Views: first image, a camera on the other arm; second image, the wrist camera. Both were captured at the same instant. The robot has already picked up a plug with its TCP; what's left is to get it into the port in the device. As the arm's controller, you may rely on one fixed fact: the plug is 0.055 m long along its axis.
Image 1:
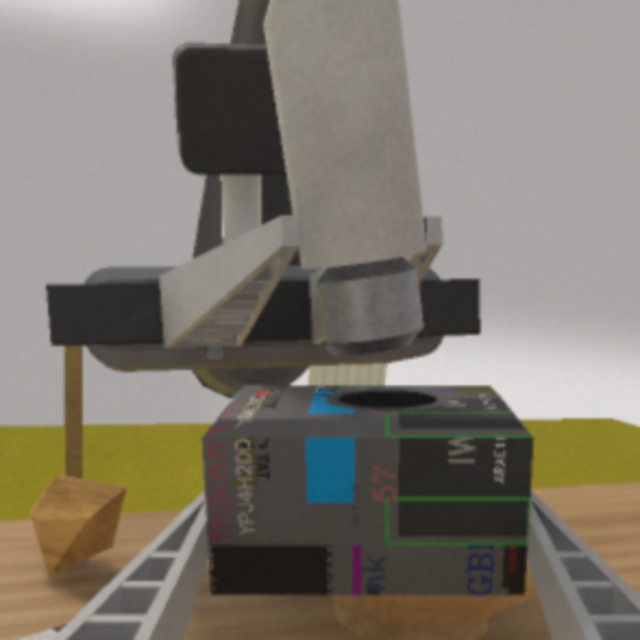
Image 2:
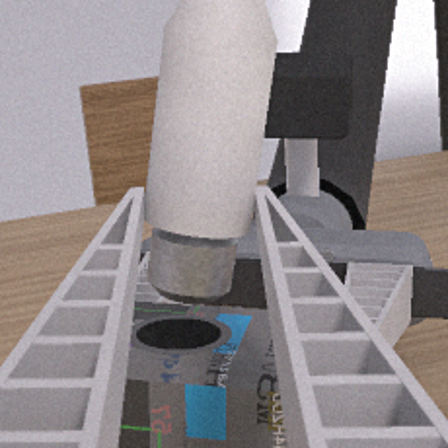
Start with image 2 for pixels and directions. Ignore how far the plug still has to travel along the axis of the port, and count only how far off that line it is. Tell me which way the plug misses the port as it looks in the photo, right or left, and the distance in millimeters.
Right, 2 millimeters

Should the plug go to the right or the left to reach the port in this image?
The left

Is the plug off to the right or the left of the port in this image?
The right

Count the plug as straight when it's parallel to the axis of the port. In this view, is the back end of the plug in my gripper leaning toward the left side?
No
